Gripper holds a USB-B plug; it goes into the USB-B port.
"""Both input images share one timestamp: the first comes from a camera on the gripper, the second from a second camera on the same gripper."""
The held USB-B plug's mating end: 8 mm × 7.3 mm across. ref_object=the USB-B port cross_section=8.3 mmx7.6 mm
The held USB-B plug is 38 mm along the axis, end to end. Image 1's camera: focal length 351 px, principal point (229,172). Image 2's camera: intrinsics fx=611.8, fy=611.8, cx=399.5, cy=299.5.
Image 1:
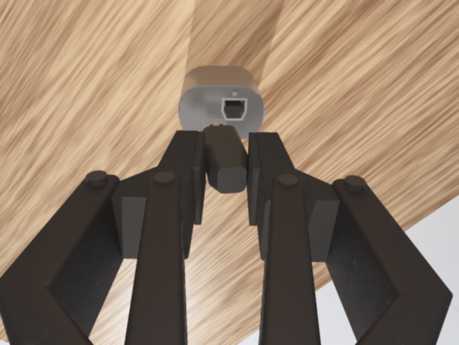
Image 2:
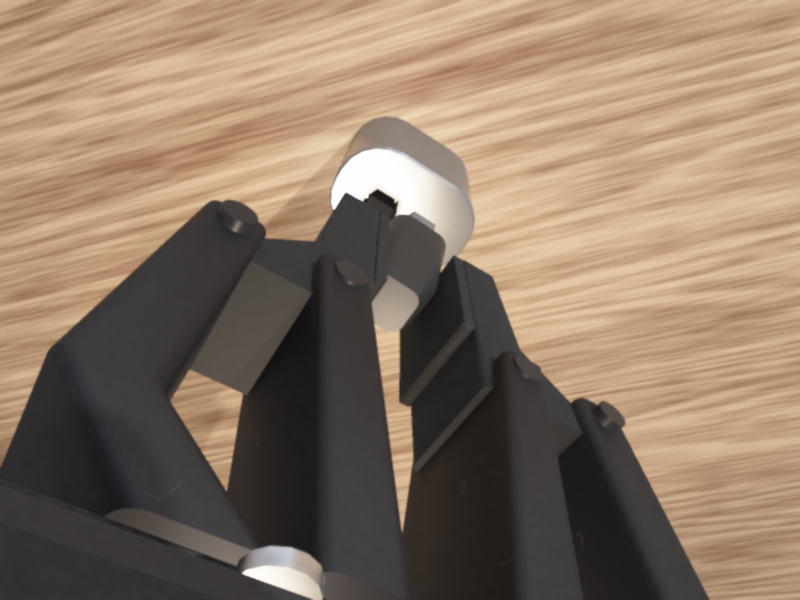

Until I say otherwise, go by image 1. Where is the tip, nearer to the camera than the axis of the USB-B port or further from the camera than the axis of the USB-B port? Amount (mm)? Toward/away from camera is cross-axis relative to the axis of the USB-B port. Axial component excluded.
further, 2.8 mm
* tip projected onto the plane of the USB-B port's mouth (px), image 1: (214,117)
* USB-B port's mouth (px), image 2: (379,207)
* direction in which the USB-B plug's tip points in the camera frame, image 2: [0.15, -0.42, 0.89]
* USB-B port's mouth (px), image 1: (234,109)
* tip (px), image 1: (214,128)
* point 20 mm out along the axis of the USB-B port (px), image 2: (372,242)
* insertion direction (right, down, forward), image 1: [-0.05, -0.51, 0.86]
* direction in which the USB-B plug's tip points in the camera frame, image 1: [-0.17, -0.51, 0.84]
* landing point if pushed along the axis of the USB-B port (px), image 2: (417,213)
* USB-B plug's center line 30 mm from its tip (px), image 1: (227,167)
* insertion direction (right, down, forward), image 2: [0.04, -0.49, 0.87]
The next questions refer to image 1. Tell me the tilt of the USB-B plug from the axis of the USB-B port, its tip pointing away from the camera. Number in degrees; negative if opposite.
-0.8
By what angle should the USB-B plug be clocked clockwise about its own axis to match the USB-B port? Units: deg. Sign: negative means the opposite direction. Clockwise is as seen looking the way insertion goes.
0.0
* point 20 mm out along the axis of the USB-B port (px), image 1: (237,130)
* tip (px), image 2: (416,230)
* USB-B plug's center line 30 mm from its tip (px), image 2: (394,285)
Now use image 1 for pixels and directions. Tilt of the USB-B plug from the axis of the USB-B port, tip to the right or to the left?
left
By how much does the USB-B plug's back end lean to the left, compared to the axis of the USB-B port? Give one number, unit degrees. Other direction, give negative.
-7.1
